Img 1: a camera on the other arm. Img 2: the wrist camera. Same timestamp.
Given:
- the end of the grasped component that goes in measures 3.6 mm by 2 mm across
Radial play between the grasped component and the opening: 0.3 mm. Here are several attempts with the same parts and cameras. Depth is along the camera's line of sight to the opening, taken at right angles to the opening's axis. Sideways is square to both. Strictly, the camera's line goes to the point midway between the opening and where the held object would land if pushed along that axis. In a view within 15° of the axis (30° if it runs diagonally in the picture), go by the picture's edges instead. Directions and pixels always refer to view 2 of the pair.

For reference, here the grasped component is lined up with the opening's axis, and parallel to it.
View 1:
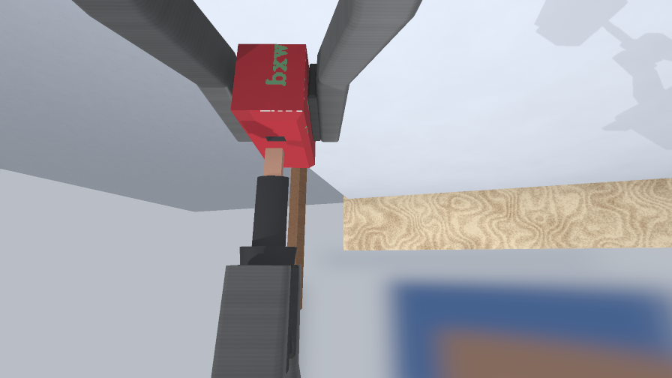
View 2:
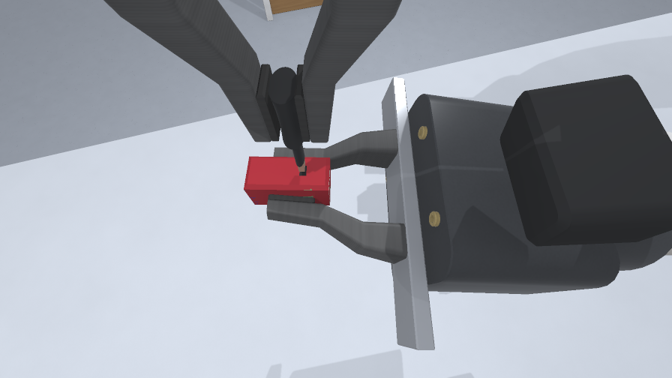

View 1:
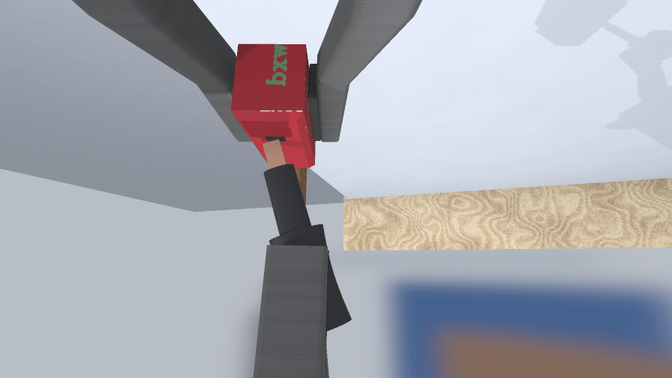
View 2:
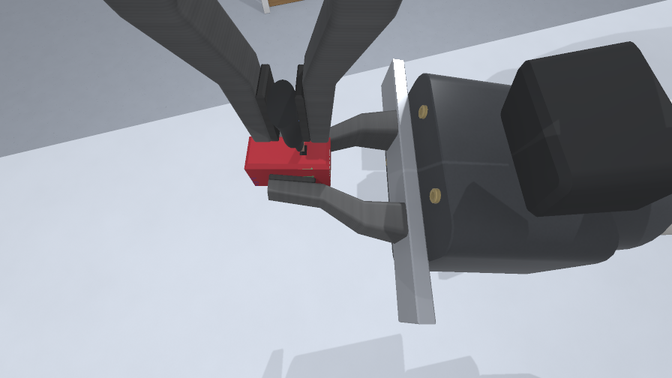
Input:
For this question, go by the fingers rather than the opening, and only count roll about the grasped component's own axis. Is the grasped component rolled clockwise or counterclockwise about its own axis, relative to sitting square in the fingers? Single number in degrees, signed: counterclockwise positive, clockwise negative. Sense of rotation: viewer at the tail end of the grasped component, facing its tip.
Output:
0

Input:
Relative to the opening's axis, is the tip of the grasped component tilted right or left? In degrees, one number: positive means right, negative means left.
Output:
+3
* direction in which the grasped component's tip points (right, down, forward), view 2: [-0.01, 0.11, 0.99]

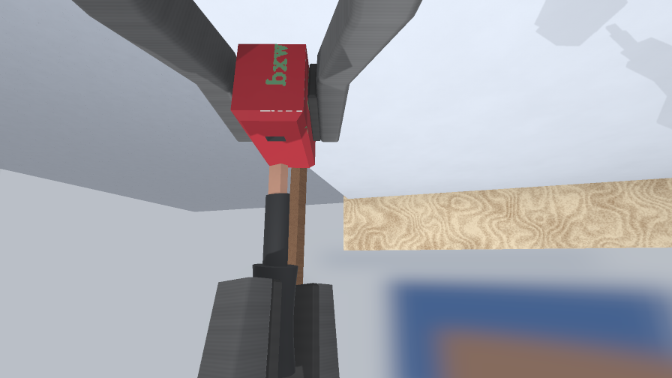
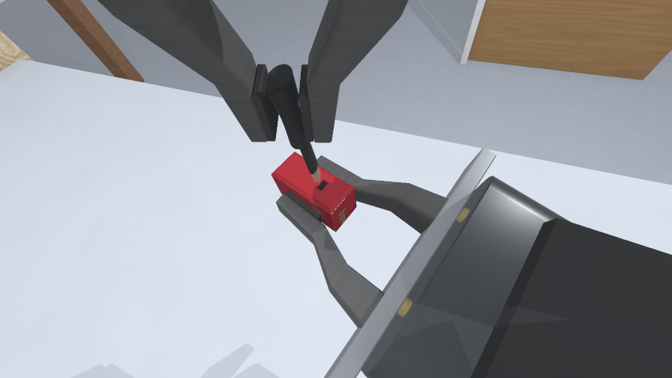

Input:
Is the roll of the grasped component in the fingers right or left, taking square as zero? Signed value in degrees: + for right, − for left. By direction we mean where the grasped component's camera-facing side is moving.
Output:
-1

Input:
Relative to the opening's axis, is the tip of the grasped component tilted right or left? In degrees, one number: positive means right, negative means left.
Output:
+3
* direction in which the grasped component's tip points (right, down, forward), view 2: [0.18, 0.57, 0.80]

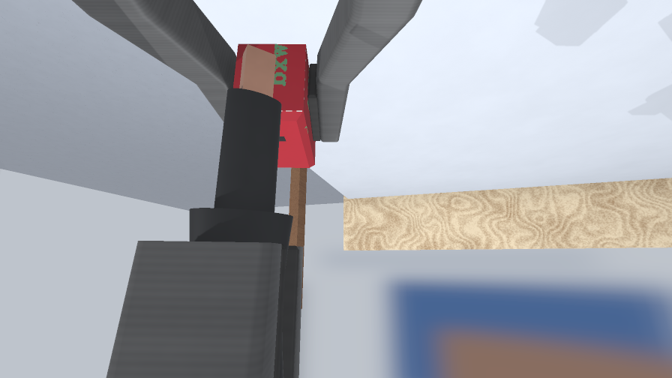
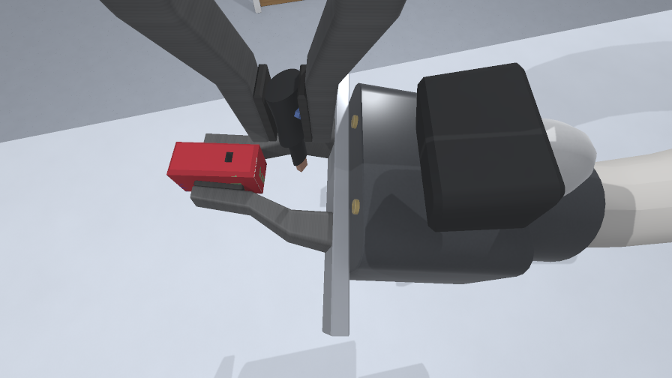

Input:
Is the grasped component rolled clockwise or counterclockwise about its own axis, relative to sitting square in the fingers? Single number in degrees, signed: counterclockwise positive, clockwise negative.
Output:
-32

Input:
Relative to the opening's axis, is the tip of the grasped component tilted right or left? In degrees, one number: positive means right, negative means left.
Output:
+2
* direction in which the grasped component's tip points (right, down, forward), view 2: [0.00, 0.42, 0.91]

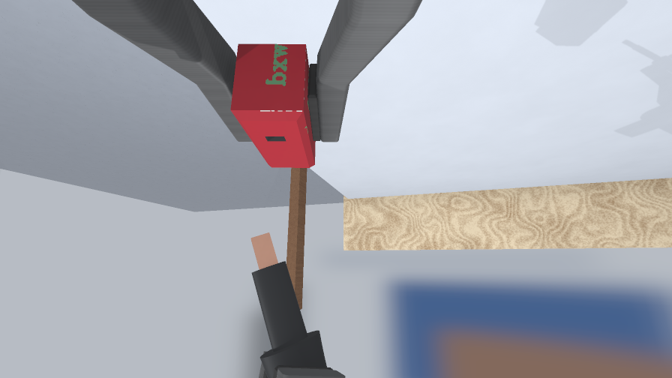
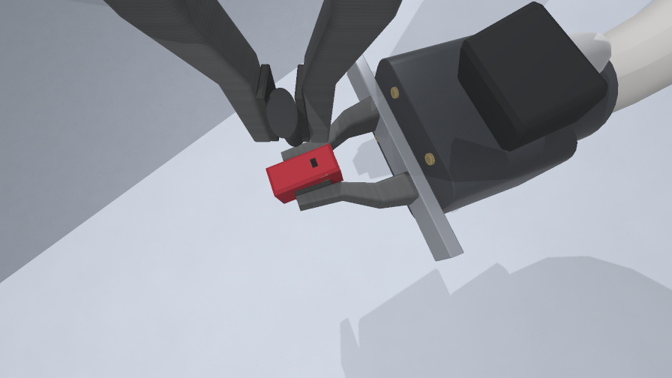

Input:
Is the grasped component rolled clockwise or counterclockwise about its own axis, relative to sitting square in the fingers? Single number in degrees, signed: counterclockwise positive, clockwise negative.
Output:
+7
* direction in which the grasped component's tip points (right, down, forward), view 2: [-0.02, -0.04, 1.00]

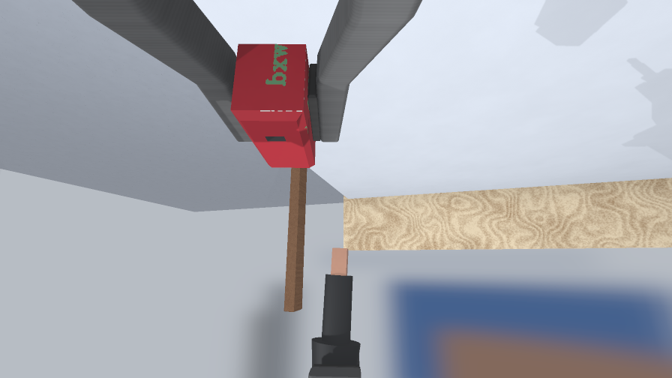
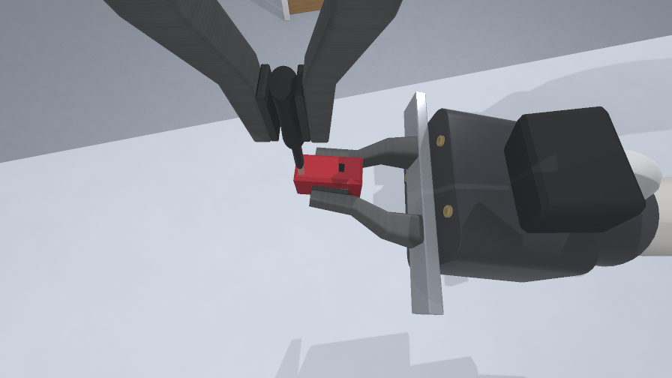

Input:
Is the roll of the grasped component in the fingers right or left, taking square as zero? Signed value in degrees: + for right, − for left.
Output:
+9

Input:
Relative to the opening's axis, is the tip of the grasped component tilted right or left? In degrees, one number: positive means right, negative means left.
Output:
-1
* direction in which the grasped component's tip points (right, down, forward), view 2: [-0.01, 0.47, 0.88]
